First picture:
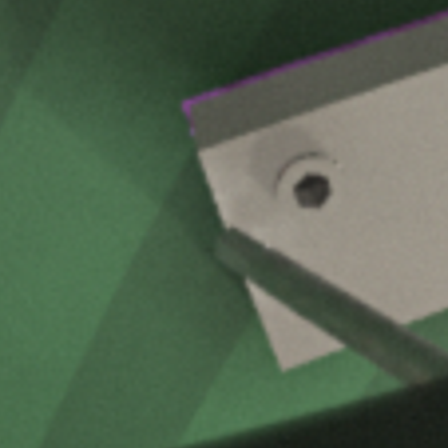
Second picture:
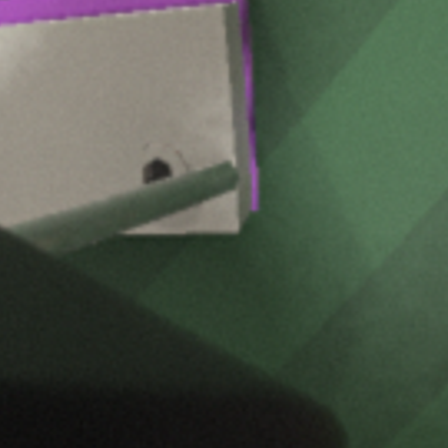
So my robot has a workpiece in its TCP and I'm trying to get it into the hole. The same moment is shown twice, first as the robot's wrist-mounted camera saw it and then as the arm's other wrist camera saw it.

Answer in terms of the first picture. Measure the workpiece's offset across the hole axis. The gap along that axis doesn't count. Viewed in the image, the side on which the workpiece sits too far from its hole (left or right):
Left
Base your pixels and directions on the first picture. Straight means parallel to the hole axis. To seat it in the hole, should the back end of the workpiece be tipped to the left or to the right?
left
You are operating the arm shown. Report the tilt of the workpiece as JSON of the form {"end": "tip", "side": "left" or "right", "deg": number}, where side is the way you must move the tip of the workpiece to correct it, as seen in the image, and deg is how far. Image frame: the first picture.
{"end": "tip", "side": "right", "deg": 22}
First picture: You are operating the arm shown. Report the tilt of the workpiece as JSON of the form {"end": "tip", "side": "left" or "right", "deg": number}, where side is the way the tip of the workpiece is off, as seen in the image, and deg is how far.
{"end": "tip", "side": "left", "deg": 22}
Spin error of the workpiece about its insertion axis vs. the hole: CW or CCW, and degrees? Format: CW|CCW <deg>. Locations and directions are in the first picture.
CW 20
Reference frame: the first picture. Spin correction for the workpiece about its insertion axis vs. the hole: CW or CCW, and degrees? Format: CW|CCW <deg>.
CCW 20
